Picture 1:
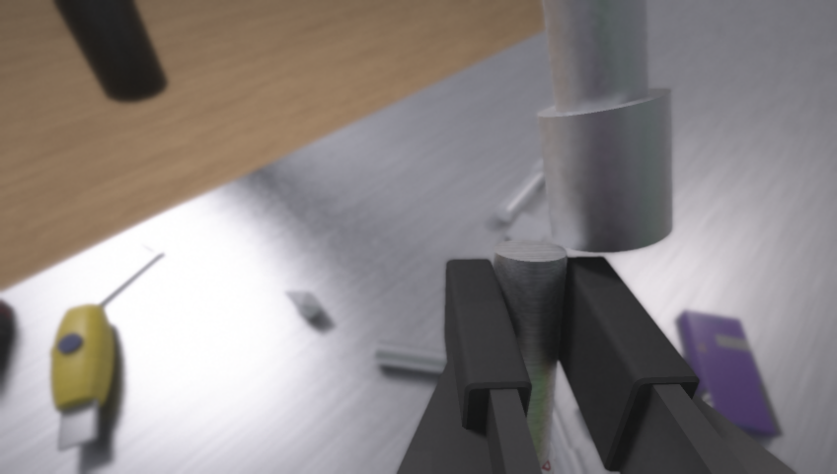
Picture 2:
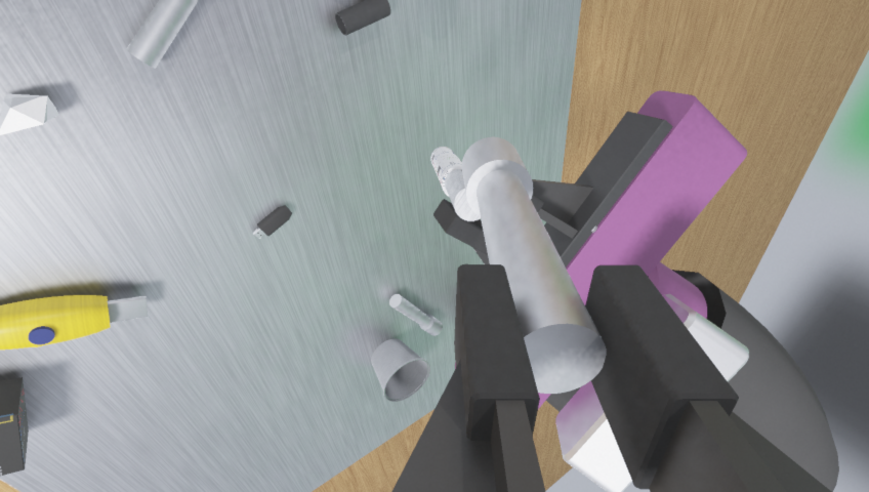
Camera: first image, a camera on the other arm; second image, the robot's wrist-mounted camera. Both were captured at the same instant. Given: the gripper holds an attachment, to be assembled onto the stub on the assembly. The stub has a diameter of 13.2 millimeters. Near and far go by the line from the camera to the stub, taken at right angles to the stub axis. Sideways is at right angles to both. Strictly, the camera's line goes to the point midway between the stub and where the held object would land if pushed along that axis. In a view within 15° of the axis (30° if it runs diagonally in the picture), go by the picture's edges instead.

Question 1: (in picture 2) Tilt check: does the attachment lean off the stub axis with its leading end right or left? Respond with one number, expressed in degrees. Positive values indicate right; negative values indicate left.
3

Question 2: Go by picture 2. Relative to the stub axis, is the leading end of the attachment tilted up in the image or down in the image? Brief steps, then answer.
Leading end at (490, 165)
50 mm back along its center line: (513, 232)
If it were straight, that would be at (527, 193)
The difference has a component of 40.3 px down in the image
At about 3.83 px/mm, that's 40.3 / 3.83 = 10.5 mm
Its back end leans asin(10.5 / 50) = 12° that way, so its leading end points up in the image
Final answer: up

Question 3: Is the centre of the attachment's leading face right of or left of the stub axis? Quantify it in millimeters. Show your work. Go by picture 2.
Leading end at (490, 165), stub at (471, 204)
Gap along the axis ≈ 2.6 mm
Pushed straight on, it lands at (489, 164)
Its miss has a component of 16.3 px right
Scale that way ≈ 2.68 px/mm
Offset = 16.3 / 2.68 = 6.1 mm
Final answer: right, 6.1 mm

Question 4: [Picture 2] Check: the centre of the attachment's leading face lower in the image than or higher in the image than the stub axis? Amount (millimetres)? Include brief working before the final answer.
Leading end at (490, 165), stub at (471, 204)
Gap along the axis ≈ 2.6 mm
Pushed straight on, it lands at (489, 164)
Its miss has a component of 39.5 px up in the image
Scale that way ≈ 2.69 px/mm
Offset = 39.5 / 2.69 = 14.7 mm
Final answer: higher, 14.7 mm
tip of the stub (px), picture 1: (529, 249)
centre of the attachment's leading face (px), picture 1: (608, 229)
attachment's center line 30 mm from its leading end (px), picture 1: (597, 61)
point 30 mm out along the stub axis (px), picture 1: (540, 74)
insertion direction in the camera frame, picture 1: [0.02, 0.96, 0.28]
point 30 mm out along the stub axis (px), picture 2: (485, 225)
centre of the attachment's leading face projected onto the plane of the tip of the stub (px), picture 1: (607, 243)

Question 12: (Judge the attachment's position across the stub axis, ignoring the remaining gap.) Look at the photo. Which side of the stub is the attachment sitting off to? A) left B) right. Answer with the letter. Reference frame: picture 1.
B
